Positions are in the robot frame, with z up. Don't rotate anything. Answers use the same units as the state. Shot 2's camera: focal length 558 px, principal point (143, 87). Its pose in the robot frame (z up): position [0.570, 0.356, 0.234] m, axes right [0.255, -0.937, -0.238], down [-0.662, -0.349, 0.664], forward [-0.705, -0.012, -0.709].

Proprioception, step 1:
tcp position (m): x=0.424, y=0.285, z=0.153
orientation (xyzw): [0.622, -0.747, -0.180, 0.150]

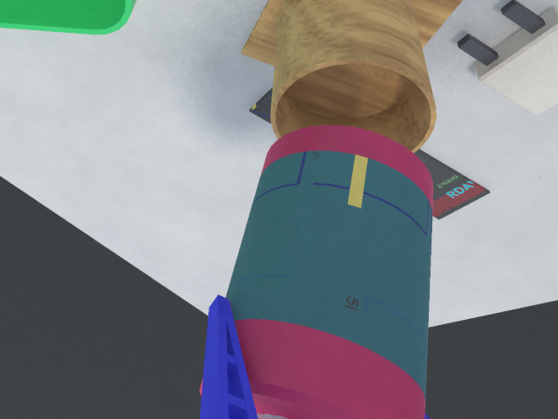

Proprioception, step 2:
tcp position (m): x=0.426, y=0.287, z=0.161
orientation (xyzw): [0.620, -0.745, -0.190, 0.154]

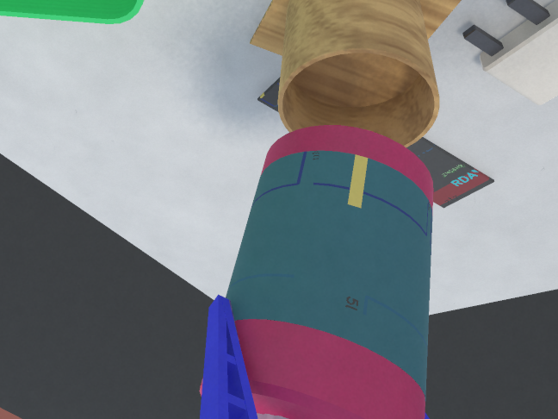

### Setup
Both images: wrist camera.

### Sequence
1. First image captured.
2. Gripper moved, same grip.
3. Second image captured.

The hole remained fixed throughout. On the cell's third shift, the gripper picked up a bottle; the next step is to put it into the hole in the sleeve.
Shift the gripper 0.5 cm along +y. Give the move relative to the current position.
x=0.000, y=0.005, z=0.000
